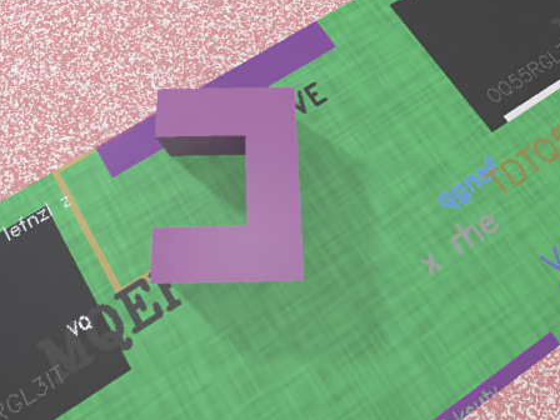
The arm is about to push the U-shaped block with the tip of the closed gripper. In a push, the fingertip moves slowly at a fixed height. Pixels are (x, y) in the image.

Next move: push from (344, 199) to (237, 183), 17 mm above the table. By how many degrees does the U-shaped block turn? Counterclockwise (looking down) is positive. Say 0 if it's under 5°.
0
